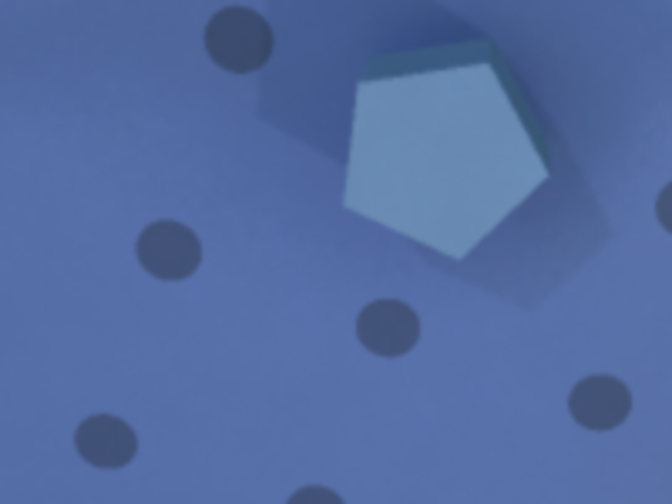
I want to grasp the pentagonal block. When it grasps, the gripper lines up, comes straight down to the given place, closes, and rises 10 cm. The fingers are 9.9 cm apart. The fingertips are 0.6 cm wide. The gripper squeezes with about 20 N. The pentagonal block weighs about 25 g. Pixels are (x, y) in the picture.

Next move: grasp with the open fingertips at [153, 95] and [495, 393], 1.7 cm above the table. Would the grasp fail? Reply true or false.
true
